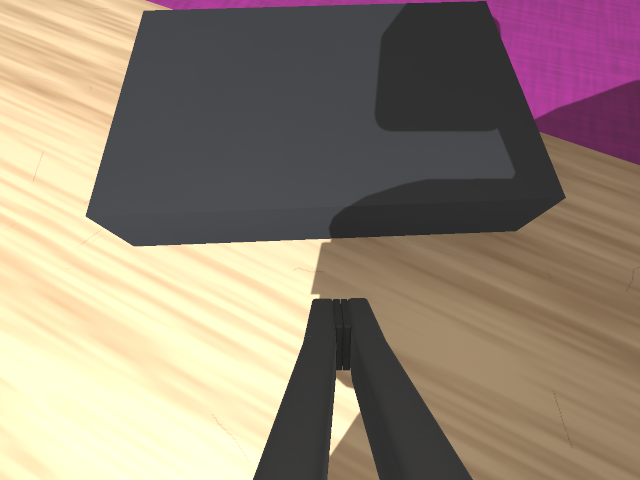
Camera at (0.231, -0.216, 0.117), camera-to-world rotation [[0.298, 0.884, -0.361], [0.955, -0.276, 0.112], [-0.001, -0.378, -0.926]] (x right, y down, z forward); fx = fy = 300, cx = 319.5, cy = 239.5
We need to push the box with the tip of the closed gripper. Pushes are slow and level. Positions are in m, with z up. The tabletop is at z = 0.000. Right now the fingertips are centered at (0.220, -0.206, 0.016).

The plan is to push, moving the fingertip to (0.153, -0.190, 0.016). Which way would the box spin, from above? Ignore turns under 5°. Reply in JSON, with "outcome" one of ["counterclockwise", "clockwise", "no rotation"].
{"outcome": "no rotation"}

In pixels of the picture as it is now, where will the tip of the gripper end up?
(325, 149)

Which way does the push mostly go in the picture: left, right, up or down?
up

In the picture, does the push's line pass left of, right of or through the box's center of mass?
Through it
